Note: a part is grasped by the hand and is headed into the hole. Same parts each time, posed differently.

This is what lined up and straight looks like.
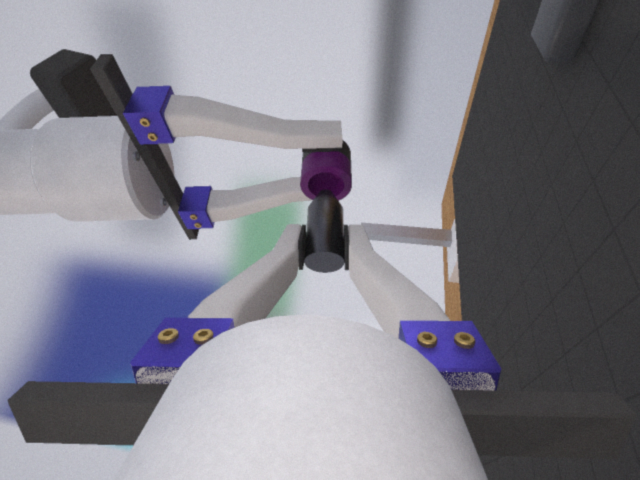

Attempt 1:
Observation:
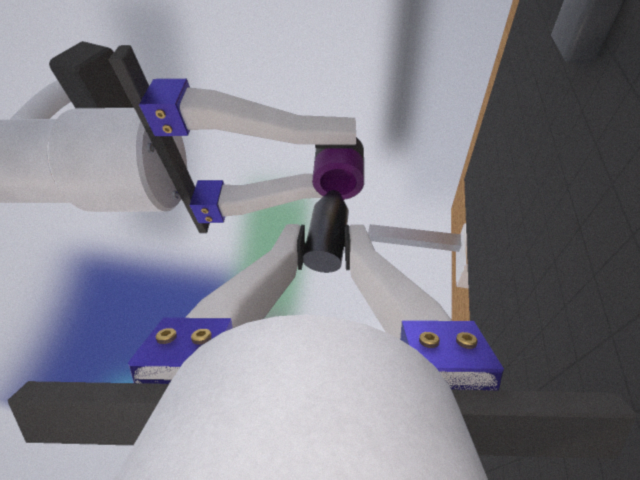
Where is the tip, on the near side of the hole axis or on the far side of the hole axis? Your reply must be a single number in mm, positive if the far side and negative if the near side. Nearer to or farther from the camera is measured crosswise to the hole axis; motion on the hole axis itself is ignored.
1.7

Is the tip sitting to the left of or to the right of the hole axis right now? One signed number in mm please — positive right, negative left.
-1.8

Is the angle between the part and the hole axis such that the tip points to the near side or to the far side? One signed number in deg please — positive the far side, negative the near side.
0

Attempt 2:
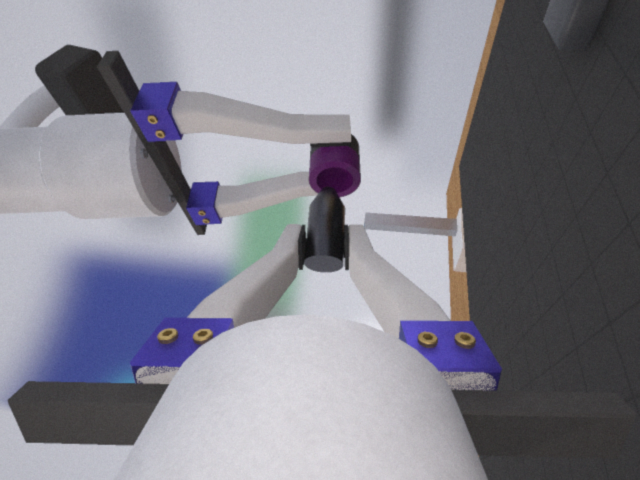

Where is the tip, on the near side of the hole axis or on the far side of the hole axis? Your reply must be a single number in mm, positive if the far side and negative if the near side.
-0.4

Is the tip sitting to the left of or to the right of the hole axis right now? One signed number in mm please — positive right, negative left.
-3.2

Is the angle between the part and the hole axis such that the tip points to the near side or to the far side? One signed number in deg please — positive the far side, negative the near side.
-4
